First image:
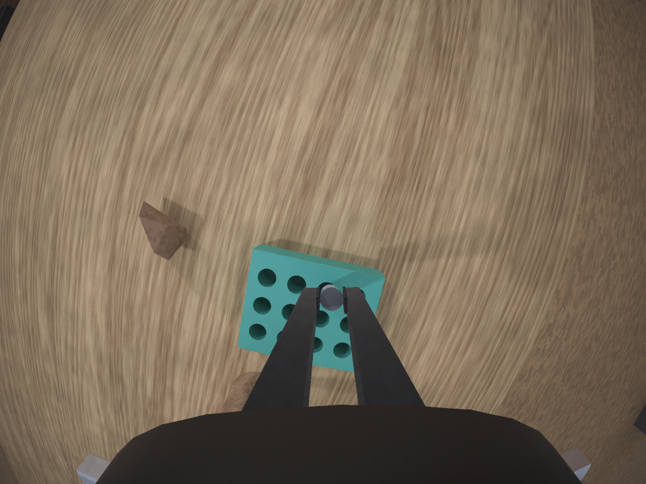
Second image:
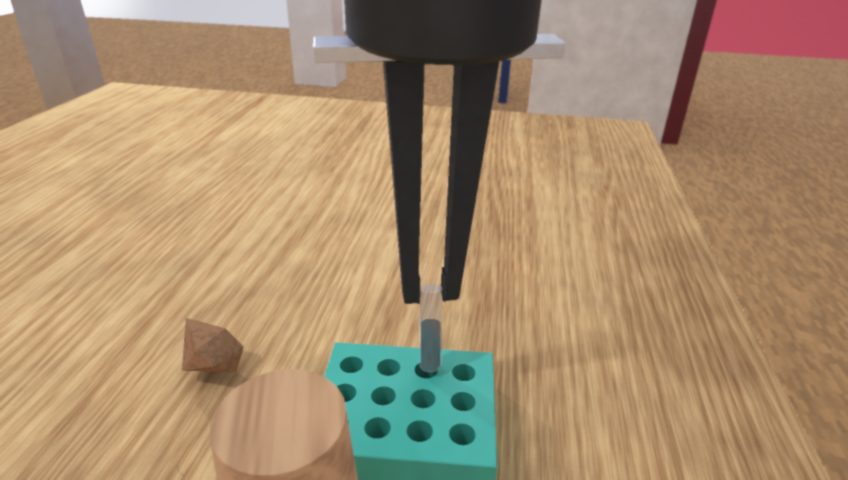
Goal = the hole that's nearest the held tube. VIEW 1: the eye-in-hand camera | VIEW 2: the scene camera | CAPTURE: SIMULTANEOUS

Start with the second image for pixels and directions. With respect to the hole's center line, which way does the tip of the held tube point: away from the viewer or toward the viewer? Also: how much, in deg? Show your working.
Tip at [430, 367]
30 mm back along its center line: [430, 312]
If it were straight, that would be at [432, 320]
The difference has a component of 9.0 px away from the viewer
At about 1.33 px/mm, that's 9.0 / 1.33 = 6.8 mm
Its tail end leans asin(6.8 / 30) = 13° that way, so its tip points toward the viewer
Answer: Toward, 13 degrees
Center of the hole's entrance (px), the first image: [326, 291]
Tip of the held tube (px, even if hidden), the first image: [330, 293]
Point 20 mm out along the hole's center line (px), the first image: [326, 301]
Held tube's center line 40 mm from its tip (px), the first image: [331, 298]
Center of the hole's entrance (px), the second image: [426, 369]
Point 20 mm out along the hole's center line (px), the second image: [426, 339]
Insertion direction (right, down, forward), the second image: [-0.02, 0.85, 0.52]
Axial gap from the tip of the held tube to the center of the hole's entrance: 2.3 mm
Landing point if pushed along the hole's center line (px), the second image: [430, 370]
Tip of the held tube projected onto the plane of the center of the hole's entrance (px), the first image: [329, 292]
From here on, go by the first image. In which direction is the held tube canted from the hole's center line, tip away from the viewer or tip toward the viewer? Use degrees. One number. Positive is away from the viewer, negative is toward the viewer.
+13
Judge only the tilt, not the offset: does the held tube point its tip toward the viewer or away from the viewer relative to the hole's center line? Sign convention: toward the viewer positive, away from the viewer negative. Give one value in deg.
-13
